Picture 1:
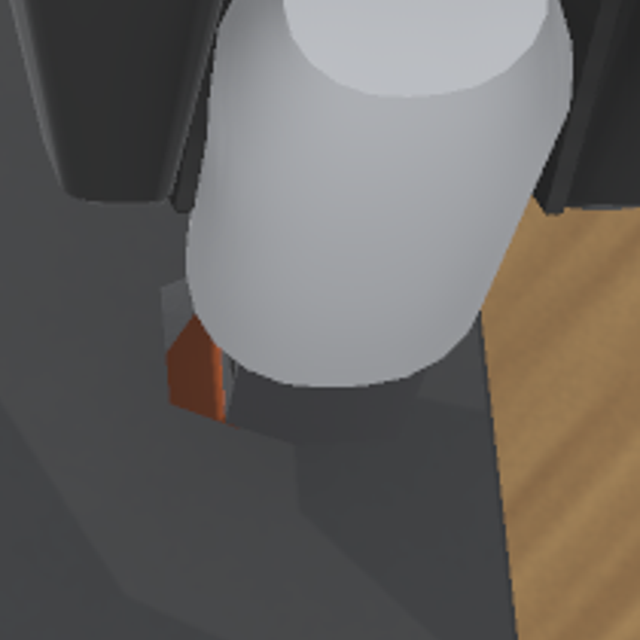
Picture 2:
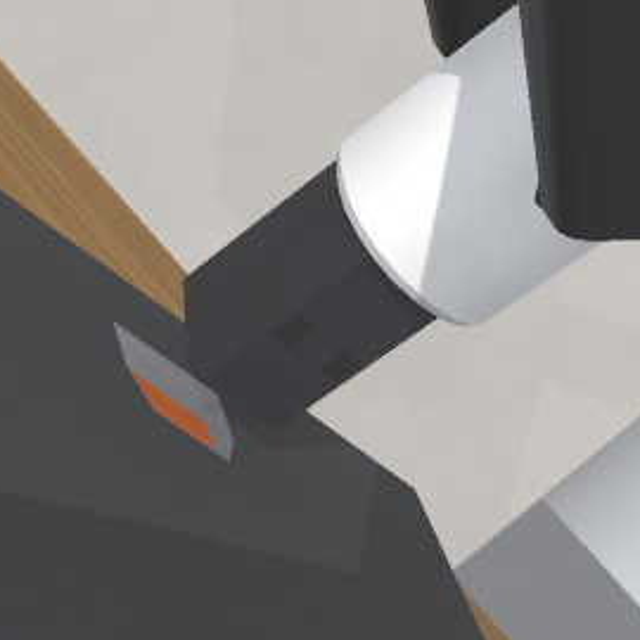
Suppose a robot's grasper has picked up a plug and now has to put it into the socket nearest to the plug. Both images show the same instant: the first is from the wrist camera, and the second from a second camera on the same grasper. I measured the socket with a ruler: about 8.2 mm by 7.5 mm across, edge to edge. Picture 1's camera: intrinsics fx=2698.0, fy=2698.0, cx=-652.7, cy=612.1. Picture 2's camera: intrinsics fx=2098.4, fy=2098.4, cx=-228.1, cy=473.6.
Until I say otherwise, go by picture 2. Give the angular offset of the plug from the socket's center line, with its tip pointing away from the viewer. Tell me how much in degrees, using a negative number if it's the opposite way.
9

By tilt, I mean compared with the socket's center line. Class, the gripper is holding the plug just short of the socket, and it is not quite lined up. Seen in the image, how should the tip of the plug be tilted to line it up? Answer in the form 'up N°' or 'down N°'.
down 6°

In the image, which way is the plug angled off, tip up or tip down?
Tip up

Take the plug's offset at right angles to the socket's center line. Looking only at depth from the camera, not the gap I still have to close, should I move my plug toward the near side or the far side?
Toward the near side.

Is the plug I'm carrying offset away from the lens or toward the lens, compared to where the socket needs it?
It's offset away from the lens.

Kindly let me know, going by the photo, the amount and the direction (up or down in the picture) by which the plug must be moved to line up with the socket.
Up, 1 mm

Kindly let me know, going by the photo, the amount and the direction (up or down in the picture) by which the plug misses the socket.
Down, 1 mm
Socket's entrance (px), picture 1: (247, 344)
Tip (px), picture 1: (305, 361)
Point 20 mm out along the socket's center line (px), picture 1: (389, 163)
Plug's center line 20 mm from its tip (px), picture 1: (356, 184)
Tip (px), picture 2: (233, 362)
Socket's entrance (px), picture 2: (178, 395)
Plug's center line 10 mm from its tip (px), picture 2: (375, 257)
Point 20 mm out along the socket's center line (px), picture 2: (458, 134)
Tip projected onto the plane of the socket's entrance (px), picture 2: (196, 395)
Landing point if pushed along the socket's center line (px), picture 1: (287, 382)
